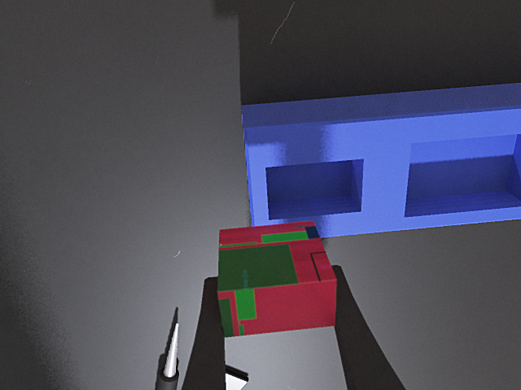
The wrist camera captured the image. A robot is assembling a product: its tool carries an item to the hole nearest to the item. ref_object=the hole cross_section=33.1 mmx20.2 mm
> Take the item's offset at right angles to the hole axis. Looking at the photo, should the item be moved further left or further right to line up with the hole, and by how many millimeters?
Further right, 19.3 mm

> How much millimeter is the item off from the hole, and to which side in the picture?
19.3 mm to the left

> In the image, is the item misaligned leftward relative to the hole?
Yes
